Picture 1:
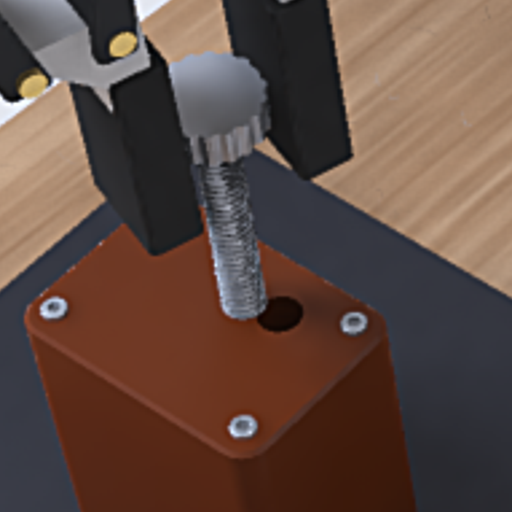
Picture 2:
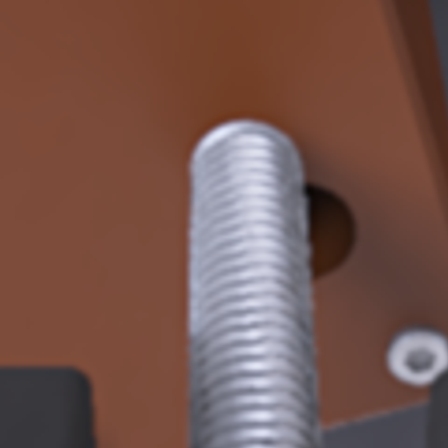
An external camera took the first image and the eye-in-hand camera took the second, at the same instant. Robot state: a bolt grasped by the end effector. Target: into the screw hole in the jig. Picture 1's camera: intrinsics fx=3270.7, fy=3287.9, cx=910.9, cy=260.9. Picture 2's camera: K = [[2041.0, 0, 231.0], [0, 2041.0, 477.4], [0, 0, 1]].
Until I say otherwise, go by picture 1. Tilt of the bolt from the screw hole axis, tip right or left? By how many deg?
Left, 1°

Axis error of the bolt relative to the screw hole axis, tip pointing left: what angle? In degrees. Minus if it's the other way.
1

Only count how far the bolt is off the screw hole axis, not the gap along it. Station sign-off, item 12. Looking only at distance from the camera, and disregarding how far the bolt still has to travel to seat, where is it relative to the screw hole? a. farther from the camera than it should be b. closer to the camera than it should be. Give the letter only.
a

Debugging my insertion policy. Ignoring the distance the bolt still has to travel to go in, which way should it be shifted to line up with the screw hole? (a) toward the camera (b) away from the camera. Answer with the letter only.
a

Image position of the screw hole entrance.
(279, 314)

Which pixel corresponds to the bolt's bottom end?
(244, 303)

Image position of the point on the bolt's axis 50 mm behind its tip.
(211, 114)

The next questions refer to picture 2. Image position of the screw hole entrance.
(300, 233)

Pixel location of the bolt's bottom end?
(246, 167)

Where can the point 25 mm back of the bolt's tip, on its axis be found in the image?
(252, 379)

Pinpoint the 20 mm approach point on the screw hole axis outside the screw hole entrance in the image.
(308, 390)

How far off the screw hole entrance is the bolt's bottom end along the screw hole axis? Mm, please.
0 mm

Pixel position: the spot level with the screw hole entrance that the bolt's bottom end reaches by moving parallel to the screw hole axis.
(246, 165)

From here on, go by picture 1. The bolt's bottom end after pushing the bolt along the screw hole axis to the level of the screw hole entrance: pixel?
(244, 304)
